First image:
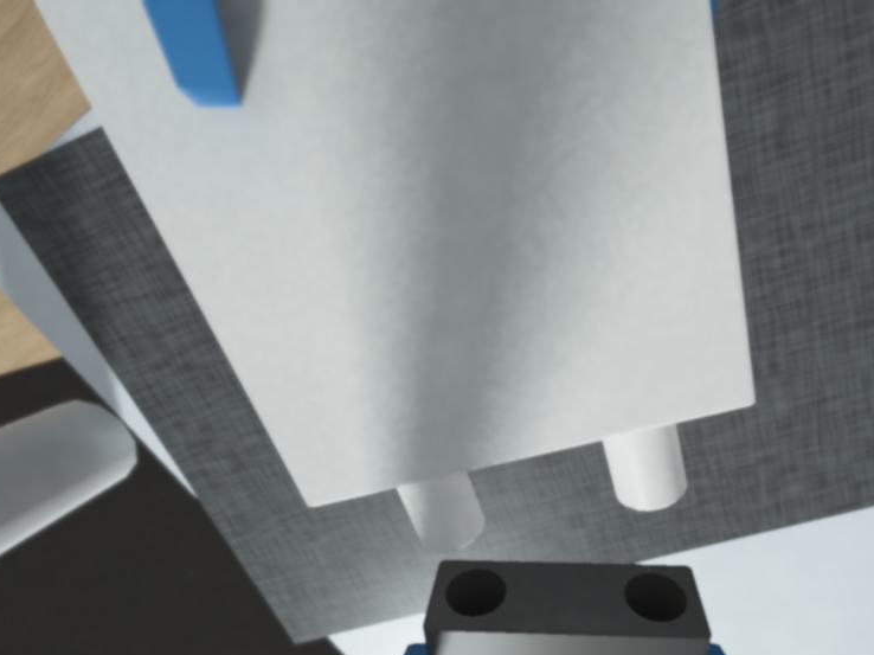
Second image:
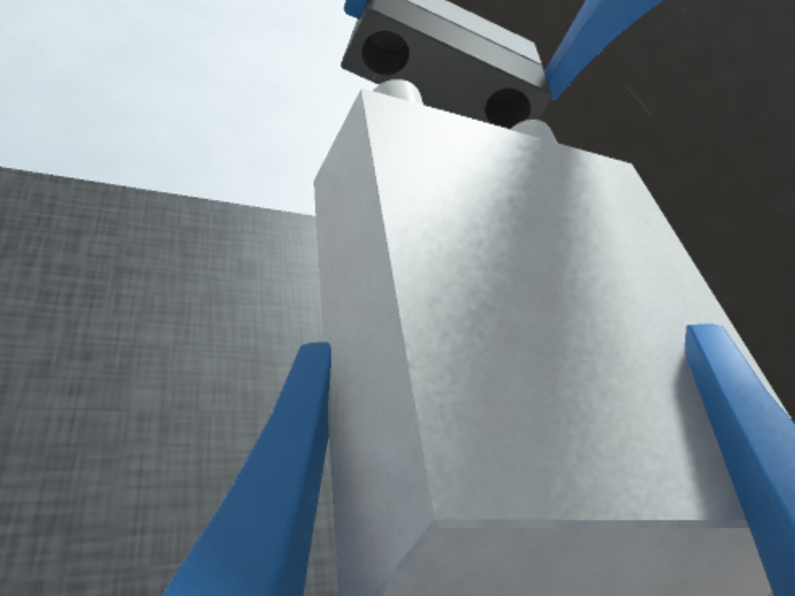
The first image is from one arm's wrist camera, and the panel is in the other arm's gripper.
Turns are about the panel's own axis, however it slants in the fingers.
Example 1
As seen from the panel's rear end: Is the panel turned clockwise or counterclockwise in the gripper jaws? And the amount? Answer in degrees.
clockwise, 30°
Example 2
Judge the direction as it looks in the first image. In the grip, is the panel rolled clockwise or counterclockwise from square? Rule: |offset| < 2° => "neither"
clockwise
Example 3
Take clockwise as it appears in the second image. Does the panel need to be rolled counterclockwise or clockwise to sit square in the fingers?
counterclockwise
